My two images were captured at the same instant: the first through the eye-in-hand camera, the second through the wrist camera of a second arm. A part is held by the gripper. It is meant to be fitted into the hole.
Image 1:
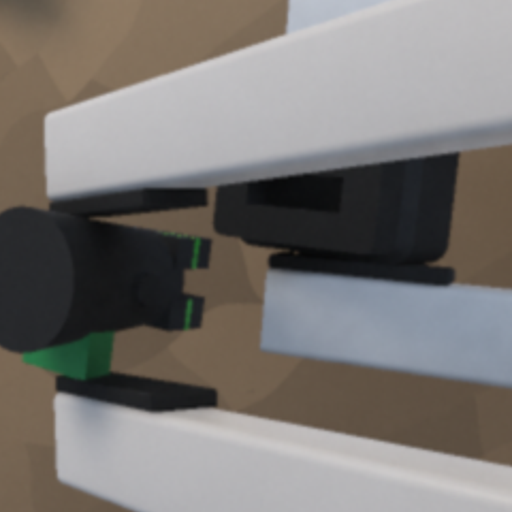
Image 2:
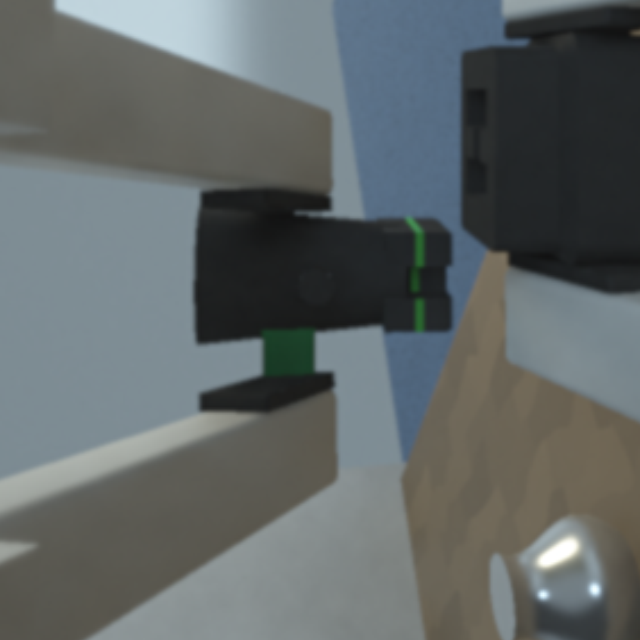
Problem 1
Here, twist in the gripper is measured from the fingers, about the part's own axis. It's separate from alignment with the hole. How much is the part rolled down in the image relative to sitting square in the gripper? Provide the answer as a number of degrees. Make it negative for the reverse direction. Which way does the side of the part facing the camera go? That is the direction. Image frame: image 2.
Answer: 10.4

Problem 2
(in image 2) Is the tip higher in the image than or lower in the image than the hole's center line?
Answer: lower

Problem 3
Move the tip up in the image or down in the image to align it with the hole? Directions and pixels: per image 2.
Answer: up

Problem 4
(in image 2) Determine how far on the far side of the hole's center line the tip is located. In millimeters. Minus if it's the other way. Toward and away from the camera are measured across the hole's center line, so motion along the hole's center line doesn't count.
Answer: 19.7

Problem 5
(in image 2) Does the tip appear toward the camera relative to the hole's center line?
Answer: no
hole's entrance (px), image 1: (296, 159)
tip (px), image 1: (170, 276)
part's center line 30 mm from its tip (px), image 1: (42, 279)
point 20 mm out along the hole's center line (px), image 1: (220, 148)
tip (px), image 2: (445, 272)
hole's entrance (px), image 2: (476, 144)
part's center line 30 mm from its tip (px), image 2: (232, 274)
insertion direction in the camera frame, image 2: [1.00, 0.00, 0.08]
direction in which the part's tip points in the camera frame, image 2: [1.00, 0.00, 0.08]
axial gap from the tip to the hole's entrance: 1.2 mm
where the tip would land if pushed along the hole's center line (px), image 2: (453, 272)
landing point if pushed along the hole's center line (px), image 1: (174, 275)
